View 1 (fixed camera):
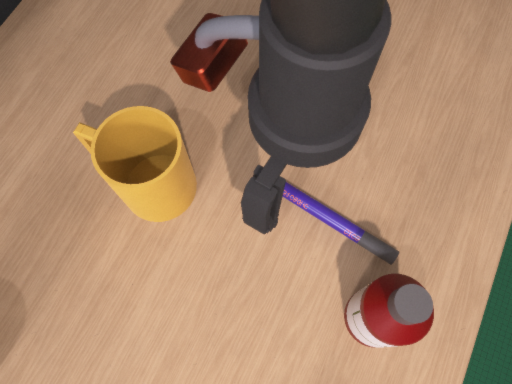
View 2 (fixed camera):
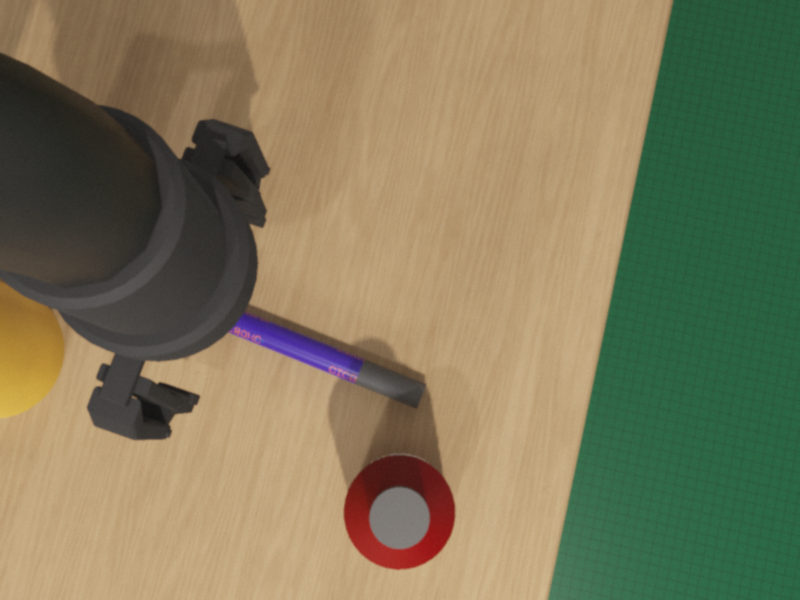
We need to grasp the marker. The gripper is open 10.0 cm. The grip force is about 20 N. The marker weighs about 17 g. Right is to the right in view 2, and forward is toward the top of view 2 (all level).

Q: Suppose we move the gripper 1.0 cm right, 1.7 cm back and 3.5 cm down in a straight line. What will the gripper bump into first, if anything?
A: Nothing
